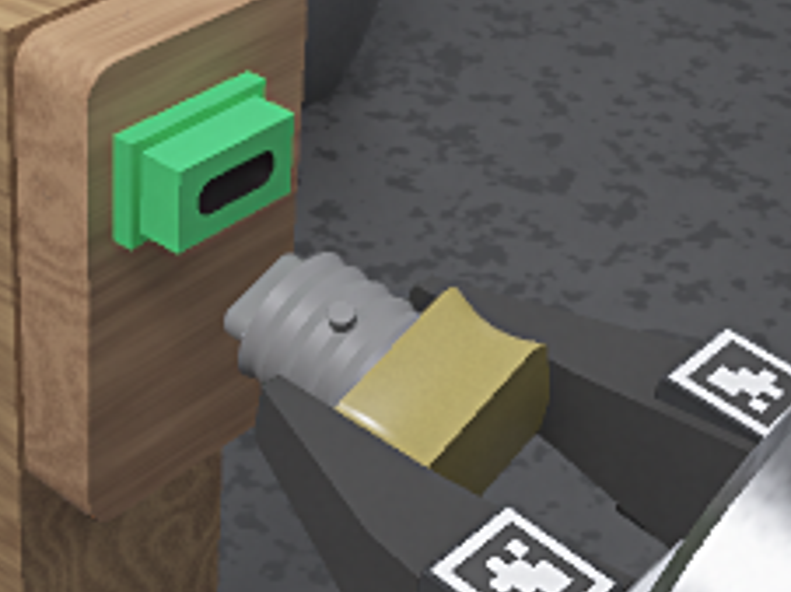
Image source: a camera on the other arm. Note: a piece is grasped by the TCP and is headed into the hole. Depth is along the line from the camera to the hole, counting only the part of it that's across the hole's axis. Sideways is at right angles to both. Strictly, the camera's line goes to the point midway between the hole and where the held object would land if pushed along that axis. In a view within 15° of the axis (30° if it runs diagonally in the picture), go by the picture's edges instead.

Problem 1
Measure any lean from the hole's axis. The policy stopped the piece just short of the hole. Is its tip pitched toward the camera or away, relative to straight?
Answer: Its tip is pitched toward the camera.
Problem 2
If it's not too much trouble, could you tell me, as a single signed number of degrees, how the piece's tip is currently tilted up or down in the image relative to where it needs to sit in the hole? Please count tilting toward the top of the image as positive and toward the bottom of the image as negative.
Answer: +5°
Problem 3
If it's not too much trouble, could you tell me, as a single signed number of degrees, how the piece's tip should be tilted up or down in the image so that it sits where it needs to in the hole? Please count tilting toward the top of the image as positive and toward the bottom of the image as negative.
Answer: -5°
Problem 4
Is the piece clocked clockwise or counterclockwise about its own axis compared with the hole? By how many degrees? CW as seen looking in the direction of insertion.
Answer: counterclockwise, 23°
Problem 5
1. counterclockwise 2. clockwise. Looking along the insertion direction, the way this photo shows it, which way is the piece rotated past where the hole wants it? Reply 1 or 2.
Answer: 1
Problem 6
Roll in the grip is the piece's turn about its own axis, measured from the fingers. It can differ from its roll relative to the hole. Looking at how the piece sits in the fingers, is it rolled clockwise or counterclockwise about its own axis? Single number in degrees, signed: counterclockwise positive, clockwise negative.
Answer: +23
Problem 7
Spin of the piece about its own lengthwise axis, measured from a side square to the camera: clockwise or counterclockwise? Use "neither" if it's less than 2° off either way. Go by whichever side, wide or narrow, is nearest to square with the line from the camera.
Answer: clockwise
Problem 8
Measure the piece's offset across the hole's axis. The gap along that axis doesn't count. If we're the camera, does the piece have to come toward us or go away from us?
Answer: toward us
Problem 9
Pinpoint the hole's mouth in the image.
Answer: (237,182)
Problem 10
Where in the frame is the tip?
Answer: (258,291)
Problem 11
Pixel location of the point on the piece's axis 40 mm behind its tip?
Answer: (477,444)
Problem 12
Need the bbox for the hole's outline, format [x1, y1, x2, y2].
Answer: [197, 151, 274, 214]
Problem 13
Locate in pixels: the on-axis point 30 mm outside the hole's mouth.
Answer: (403,268)
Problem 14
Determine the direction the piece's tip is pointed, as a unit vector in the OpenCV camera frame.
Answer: [-0.68, -0.44, 0.58]
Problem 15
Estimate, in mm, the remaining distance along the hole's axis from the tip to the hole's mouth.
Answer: 4 mm
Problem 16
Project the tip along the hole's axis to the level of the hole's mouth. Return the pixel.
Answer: (239,281)
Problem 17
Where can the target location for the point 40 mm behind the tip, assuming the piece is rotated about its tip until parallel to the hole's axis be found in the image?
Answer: (481,417)
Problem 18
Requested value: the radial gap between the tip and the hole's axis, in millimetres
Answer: 18 mm
